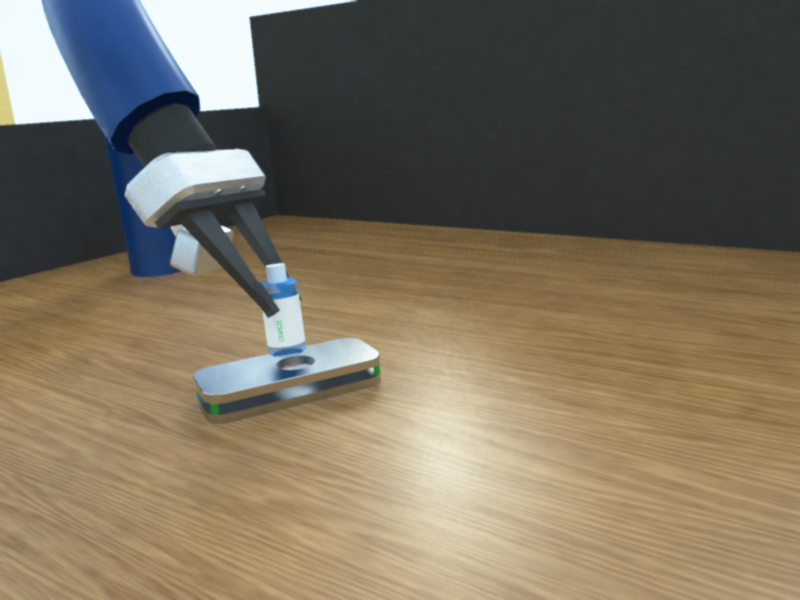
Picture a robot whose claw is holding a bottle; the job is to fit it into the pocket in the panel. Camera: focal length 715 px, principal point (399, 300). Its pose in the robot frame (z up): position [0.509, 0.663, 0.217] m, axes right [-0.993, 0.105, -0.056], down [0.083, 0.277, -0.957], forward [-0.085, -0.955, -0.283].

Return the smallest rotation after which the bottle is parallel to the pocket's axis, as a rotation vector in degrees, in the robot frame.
[-5, -3, 0]
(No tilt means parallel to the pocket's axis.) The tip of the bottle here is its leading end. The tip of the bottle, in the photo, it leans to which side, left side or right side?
right
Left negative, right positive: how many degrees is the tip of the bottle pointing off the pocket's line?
2°
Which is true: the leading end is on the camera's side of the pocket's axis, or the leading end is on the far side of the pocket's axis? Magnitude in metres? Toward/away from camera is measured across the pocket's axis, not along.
0.002 m to the far side
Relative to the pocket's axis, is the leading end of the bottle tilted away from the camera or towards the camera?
Towards
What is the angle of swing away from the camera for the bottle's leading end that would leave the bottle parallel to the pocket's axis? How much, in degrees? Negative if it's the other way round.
5
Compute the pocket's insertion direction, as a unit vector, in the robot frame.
[0.00, 0.00, -1.00]
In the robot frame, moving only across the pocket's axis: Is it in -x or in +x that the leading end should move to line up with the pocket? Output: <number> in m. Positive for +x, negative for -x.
-0.005
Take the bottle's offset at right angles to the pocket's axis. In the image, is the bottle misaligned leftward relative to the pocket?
Yes
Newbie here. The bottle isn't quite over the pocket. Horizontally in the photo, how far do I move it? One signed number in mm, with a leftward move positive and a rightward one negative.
-5 mm
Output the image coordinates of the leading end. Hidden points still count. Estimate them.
(287, 352)
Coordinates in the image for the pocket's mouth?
(295, 362)
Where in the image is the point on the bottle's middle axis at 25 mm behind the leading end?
(283, 320)
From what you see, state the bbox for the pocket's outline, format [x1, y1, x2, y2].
[276, 355, 315, 369]
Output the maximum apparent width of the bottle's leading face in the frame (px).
32
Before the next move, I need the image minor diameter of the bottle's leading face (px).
8
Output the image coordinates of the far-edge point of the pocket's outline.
(295, 355)
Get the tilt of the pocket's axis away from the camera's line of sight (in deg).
69
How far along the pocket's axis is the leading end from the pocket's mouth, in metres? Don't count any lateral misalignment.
0.008 m
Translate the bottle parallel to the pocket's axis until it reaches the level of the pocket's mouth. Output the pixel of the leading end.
(288, 362)
